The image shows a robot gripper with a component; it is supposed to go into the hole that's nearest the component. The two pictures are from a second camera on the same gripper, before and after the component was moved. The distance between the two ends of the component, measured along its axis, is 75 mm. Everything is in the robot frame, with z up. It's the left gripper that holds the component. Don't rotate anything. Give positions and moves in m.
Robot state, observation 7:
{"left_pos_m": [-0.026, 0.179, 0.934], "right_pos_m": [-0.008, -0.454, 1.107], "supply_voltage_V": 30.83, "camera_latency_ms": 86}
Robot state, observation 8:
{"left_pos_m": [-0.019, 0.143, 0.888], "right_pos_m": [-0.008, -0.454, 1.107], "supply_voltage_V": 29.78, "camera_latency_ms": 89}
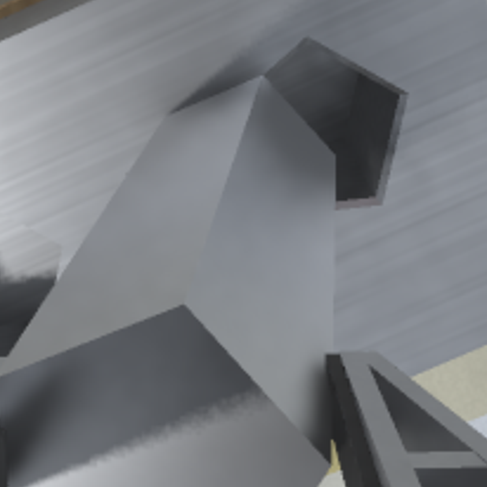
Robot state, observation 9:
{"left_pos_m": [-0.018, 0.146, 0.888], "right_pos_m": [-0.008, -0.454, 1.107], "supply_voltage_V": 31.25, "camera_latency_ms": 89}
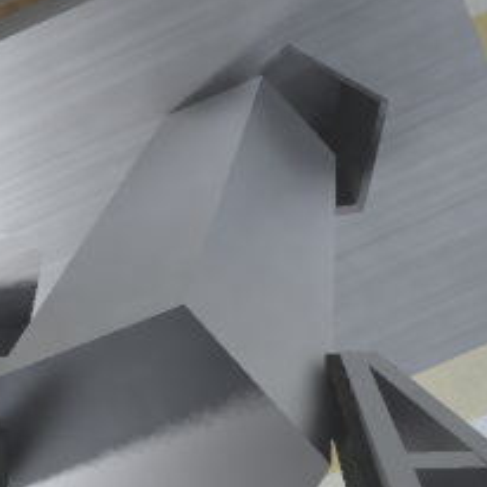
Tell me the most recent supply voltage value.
31.25 V
